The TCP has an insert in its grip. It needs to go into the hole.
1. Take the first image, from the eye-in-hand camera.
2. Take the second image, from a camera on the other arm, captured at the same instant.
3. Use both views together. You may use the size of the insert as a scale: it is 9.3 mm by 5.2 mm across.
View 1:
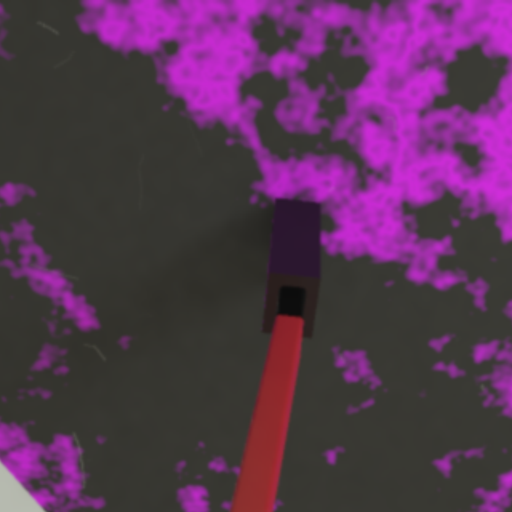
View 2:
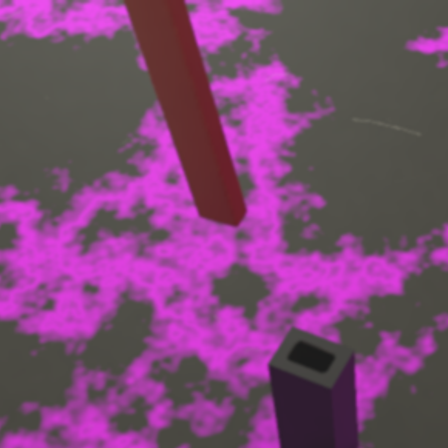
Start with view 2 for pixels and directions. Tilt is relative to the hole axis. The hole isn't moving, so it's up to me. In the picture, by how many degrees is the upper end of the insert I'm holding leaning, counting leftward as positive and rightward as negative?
5°
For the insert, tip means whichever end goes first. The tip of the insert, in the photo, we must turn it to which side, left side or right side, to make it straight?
left
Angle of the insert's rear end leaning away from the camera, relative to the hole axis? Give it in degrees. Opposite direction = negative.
-1
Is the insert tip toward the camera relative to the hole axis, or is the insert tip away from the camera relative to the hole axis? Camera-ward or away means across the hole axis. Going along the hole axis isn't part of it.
Away
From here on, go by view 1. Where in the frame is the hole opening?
(290, 306)
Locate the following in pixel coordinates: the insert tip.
(287, 338)
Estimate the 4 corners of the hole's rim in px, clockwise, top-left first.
(280, 285), (306, 288), (300, 325), (275, 323)
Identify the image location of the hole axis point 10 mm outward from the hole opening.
(289, 327)
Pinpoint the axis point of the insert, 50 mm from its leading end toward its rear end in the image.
(255, 495)
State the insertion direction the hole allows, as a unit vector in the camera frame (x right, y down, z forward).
[0.02, -0.56, 0.83]
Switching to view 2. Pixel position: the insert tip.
(223, 213)
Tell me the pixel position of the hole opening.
(311, 356)
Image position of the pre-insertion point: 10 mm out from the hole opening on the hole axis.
(308, 330)
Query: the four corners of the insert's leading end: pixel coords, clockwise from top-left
(208, 198), (249, 209), (237, 228), (197, 216)
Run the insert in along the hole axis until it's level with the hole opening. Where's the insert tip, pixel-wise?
(243, 336)
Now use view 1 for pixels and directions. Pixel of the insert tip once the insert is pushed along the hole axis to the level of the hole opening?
(292, 240)
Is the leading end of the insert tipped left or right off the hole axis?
Right
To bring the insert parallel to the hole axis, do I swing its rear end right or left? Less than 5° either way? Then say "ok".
ok
